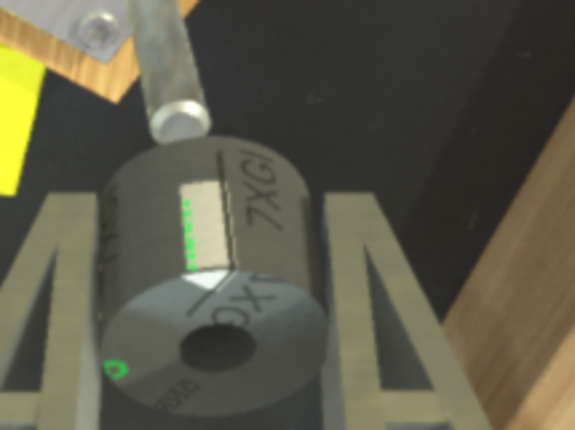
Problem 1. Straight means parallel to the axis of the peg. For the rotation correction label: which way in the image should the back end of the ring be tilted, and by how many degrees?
Right, 6°
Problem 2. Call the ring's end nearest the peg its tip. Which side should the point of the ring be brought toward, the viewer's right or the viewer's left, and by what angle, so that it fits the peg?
The viewer's left, 6°
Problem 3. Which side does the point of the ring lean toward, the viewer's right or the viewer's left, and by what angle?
The viewer's right, 6°
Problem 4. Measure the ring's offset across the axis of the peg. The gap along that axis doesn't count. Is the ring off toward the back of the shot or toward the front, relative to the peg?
Toward the front
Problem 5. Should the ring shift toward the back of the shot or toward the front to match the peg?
Toward the back
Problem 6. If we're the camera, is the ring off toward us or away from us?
toward us
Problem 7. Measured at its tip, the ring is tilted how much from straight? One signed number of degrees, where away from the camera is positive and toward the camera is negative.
-5°
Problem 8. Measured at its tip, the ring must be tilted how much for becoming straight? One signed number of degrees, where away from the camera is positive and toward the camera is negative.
+5°
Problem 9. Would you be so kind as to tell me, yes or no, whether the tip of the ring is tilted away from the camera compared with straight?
No
